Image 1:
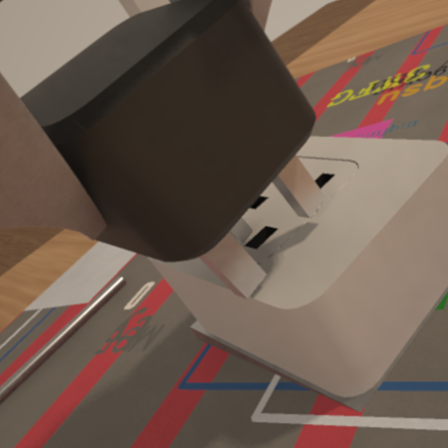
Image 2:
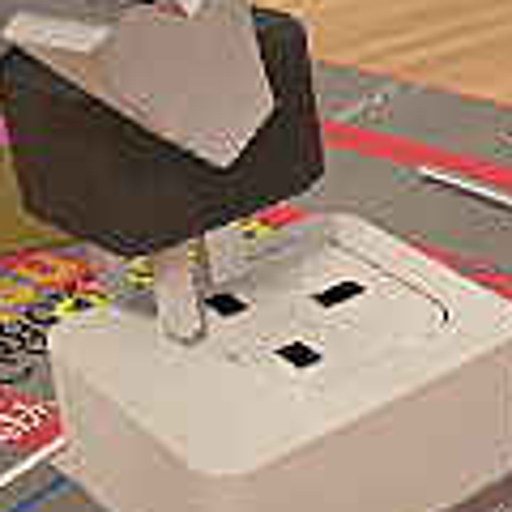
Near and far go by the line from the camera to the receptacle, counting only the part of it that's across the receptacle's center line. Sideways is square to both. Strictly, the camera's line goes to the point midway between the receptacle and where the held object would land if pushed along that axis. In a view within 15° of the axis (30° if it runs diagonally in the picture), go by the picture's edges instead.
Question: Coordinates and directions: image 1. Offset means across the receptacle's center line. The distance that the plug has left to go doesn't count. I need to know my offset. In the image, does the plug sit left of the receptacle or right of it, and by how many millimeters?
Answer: Left of it, 6.6 mm
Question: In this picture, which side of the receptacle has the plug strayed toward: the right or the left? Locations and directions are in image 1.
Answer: It has strayed toward the left.
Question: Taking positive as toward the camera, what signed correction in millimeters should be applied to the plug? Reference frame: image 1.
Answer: -19.0 mm
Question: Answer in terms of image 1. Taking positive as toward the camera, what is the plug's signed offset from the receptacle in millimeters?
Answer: +19.0 mm
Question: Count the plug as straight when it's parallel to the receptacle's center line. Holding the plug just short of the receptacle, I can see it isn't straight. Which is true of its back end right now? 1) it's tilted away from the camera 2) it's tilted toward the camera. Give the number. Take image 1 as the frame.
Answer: 2
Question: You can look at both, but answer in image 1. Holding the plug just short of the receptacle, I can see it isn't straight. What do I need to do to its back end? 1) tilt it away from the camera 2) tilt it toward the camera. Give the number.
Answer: 1
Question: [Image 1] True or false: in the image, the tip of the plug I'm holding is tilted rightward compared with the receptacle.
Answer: True
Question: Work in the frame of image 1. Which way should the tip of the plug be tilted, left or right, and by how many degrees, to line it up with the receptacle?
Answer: Left, 7 degrees
